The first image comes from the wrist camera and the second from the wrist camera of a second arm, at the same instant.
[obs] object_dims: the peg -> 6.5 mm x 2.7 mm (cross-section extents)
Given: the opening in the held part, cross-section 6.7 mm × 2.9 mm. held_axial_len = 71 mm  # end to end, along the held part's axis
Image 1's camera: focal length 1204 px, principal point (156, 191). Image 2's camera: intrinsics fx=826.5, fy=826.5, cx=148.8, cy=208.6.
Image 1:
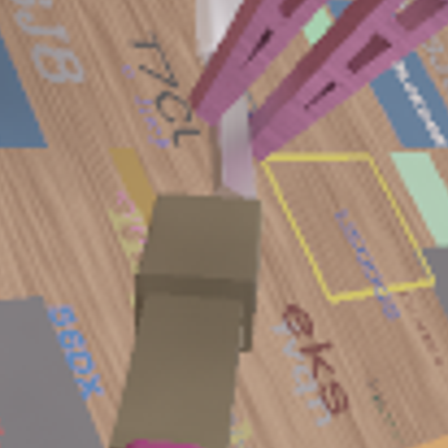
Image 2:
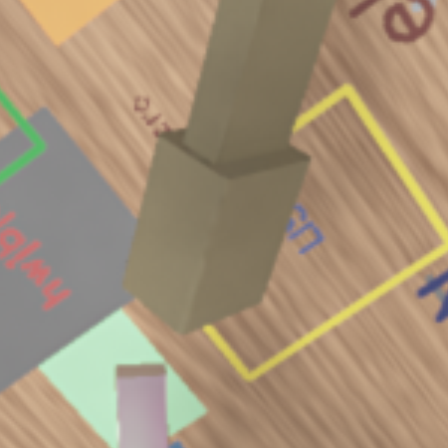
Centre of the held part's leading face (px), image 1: (208, 229)
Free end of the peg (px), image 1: (235, 200)
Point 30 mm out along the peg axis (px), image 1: (247, 358)
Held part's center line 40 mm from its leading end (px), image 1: (175, 422)
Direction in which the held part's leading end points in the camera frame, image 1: [0.13, -0.49, 0.86]
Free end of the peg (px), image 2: (140, 370)
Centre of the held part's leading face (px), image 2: (192, 295)
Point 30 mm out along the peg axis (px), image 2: (133, 144)
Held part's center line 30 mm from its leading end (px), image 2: (262, 56)
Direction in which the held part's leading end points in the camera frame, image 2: [-0.21, 0.85, 0.47]
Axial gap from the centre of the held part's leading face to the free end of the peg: 11 mm
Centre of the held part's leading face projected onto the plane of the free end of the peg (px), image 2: (192, 372)
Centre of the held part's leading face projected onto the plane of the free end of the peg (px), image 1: (206, 175)

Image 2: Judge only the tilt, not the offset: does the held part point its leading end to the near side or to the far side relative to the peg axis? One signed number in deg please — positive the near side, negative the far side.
-4

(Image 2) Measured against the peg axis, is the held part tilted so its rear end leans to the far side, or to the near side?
Near side

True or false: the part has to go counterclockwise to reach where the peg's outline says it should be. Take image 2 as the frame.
False.

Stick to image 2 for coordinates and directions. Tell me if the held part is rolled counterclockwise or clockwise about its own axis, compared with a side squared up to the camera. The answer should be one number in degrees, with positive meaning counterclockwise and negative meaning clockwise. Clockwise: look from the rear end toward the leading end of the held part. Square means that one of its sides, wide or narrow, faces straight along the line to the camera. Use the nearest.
-36

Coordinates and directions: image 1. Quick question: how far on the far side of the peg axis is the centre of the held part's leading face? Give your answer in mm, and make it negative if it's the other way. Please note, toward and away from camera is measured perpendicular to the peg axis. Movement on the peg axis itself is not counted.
-5

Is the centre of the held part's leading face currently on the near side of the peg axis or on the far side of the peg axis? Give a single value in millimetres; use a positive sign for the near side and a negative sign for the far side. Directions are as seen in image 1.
5
